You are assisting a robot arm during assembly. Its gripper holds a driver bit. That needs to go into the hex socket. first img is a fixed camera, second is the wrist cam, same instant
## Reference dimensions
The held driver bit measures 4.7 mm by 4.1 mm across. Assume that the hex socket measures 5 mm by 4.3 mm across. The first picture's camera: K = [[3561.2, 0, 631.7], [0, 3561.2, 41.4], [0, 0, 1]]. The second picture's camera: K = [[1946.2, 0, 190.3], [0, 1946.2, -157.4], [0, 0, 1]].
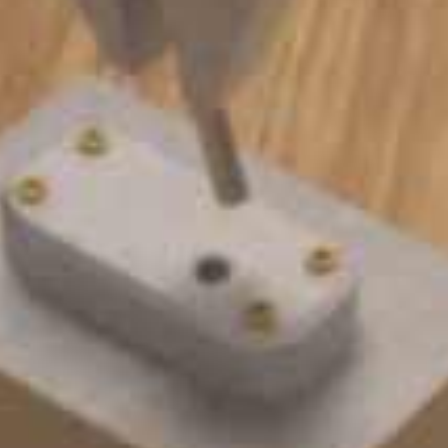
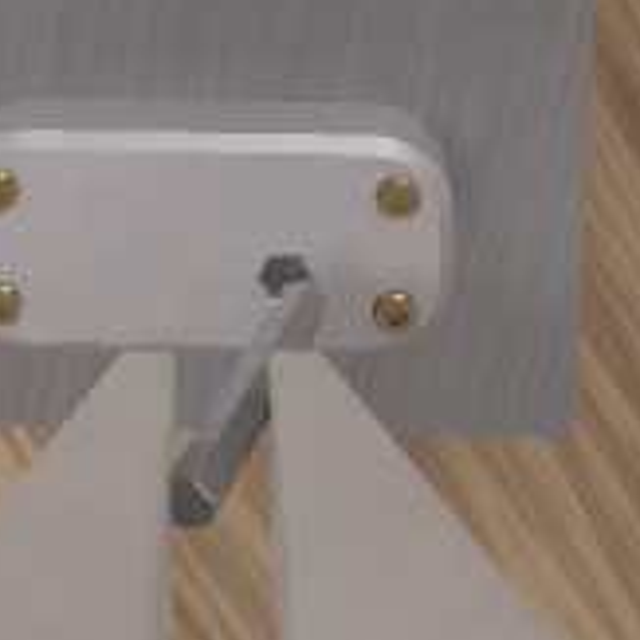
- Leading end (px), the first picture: (233, 199)
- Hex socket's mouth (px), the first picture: (211, 268)
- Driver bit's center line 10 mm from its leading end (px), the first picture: (214, 133)
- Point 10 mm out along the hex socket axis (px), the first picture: (207, 210)
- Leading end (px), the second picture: (303, 301)
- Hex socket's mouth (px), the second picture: (285, 281)
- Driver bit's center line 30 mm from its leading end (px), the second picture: (206, 471)
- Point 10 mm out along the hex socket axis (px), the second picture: (284, 330)
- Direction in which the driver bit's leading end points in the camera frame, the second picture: [0.30, -0.21, 0.93]
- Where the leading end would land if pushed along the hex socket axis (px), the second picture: (303, 251)
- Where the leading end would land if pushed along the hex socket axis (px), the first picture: (237, 260)
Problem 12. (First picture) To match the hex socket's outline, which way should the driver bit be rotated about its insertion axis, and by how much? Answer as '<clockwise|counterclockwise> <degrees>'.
clockwise 16
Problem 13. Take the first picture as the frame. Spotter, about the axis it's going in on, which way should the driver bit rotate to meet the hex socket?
Clockwise
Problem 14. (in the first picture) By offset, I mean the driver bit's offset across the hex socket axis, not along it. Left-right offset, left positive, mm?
-3.4 mm
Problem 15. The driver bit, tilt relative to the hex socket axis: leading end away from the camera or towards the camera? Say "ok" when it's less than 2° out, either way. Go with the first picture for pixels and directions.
Towards
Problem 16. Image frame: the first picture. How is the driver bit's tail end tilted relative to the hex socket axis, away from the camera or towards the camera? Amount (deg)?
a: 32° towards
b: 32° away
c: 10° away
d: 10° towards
c
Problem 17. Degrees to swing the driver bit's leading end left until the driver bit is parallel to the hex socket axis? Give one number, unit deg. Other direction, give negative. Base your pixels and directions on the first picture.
11
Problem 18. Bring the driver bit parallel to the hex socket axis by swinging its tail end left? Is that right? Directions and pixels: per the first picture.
No
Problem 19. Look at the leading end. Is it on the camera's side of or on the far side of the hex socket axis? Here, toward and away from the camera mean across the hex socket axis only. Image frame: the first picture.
Far side
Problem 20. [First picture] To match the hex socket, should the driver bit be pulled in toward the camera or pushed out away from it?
Pulled in
